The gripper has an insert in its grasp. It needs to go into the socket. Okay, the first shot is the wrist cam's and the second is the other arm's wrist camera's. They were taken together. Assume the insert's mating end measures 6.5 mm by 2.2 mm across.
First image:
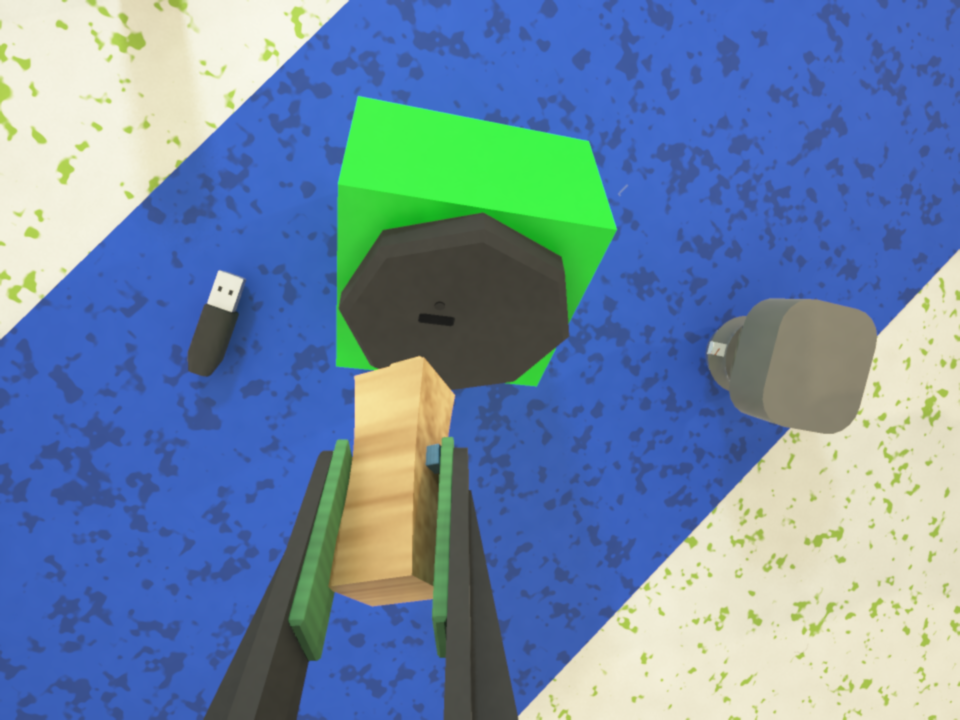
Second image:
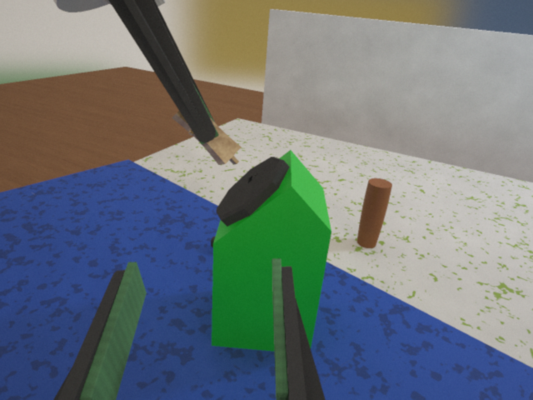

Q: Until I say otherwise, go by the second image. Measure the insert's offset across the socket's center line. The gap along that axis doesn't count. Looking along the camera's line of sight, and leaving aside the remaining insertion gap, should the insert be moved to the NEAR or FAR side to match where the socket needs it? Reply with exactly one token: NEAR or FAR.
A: NEAR

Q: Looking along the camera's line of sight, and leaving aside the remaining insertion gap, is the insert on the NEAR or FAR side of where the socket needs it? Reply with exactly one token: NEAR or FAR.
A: FAR

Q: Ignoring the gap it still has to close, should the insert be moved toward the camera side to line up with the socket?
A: Yes
